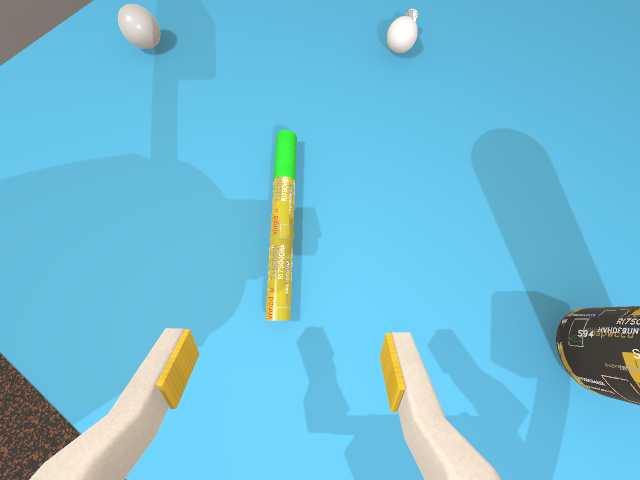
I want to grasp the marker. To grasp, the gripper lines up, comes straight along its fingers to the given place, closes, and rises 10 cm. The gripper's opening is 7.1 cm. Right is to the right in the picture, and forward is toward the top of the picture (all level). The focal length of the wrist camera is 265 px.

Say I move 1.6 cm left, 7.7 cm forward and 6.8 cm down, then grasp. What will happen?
It's held firmly, and lifts cleanly.
